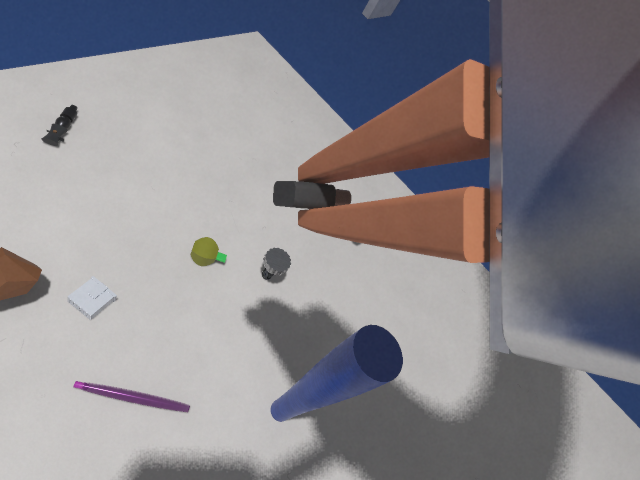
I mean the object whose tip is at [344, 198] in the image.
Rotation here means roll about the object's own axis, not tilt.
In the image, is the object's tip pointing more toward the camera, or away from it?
Away
